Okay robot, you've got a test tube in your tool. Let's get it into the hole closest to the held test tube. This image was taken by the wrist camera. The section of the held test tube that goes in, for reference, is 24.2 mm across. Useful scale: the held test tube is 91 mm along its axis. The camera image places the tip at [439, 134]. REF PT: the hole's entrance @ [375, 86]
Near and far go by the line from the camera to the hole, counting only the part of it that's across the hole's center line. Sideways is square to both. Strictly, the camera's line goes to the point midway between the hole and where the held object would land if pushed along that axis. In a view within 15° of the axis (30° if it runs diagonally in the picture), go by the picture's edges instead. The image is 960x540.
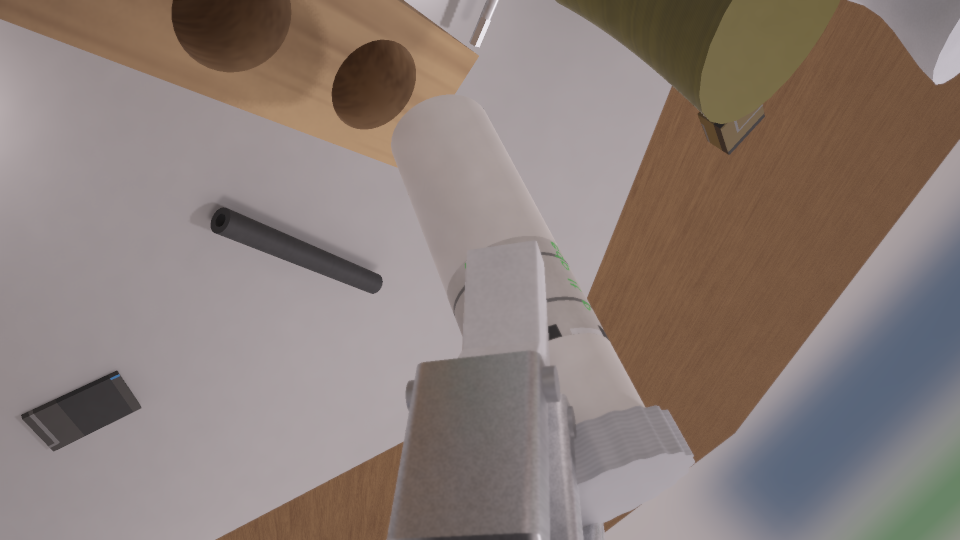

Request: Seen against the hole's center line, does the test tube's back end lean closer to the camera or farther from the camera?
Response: Closer
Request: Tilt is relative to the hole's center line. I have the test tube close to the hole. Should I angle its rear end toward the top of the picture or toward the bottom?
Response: Top
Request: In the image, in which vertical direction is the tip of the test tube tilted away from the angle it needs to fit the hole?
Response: Up
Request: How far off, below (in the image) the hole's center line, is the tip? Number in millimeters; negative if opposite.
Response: -1.7
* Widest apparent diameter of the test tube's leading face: 91 px
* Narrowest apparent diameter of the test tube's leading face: 68 px
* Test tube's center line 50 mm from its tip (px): [514, 298]
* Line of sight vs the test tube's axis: 43°
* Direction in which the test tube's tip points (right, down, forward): [-0.33, -0.75, 0.57]
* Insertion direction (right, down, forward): [-0.59, -0.61, 0.52]
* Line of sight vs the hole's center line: 41°
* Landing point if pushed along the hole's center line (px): [378, 80]
